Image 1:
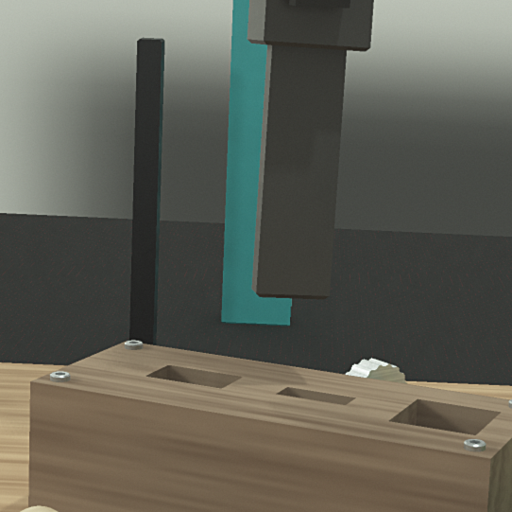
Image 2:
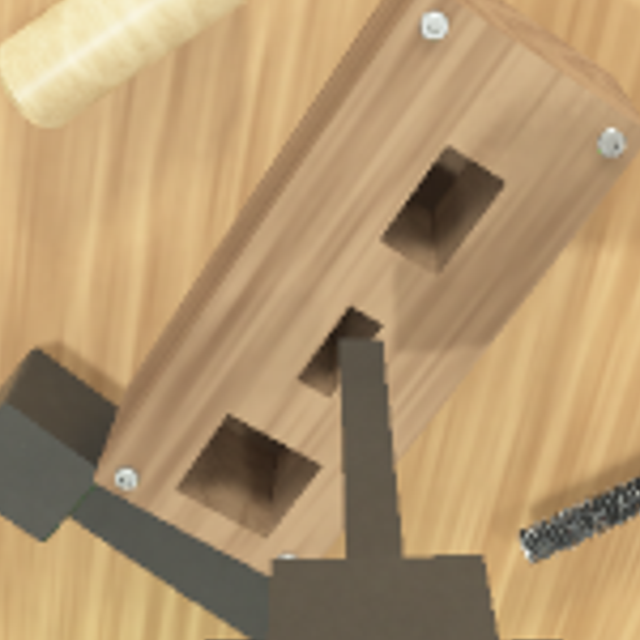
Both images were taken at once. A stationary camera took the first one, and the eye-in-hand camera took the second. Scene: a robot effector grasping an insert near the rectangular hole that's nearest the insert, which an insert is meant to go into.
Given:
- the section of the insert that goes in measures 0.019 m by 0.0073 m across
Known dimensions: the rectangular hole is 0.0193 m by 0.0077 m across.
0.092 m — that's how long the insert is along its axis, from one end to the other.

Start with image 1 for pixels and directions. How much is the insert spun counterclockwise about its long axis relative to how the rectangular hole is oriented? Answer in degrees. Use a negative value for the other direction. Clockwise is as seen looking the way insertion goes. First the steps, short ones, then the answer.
Across its tip, its midline runs from (257, 295) to (322, 297)
Matched to the rectangular hole, that would run from (260, 292) to (320, 300)
So it's rolled about 33° counterclockwise
Final answer: 33
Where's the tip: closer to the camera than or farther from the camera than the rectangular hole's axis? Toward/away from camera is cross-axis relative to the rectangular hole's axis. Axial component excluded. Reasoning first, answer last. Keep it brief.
Image 1: tip at (290, 296), rectangular hole at (316, 395)
Image 2: tip at (361, 383), rectangular hole at (339, 352)
Let g be the gap along the axis, d the offset away from image 1's camera, and s the offset to the right in image 1
s ≈ -7.8 mm
In image 1 it looks 24.9 mm out along the axis: 0.96 g + 0.28 d = 24.9
In image 2 it looks 4.1 mm across the axis (right is positive): 0.99 d - 0.12 s = 4.1
Solving: g = 25.0 mm, d = 3.2 mm
Final answer: farther
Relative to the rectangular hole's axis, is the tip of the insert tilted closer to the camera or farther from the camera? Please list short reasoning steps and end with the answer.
If it were straight, the insert would be seen about 78° from end-on
It's seen about 81° from end-on
Its tail end leans 81 - 78 = 3° farther from the camera, so its tip points closer to the camera
Final answer: closer
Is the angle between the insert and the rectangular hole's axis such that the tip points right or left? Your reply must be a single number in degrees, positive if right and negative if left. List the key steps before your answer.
Tip at (290, 296)
50 mm back along its center line: (303, 101)
If it were straight, that would be at (298, 101)
The difference has a component of 4.5 px right
At about 3.98 px/mm, that's 4.5 / 3.98 = 1.1 mm
Its tail end leans asin(1.1 / 50) = 1° that way, so its tip points left
Final answer: -1
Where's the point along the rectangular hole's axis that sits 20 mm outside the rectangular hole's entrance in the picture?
(319, 320)
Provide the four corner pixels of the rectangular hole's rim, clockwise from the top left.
(275, 394), (287, 386), (356, 397), (345, 405)
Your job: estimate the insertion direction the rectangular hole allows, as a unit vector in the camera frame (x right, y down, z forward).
[-0.05, 0.98, 0.17]
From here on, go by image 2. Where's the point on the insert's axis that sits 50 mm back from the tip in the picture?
(373, 566)
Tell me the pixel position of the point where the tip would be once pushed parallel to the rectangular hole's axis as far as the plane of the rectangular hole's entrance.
(363, 320)
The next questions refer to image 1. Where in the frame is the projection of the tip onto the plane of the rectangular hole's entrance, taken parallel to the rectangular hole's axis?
(286, 391)
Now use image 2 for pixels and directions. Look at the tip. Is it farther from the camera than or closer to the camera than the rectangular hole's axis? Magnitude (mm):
closer, 7.3 mm
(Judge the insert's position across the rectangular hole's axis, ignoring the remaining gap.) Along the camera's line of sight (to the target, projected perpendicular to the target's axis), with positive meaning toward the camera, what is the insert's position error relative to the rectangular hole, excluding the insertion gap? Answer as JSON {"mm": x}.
{"mm": 7.3}
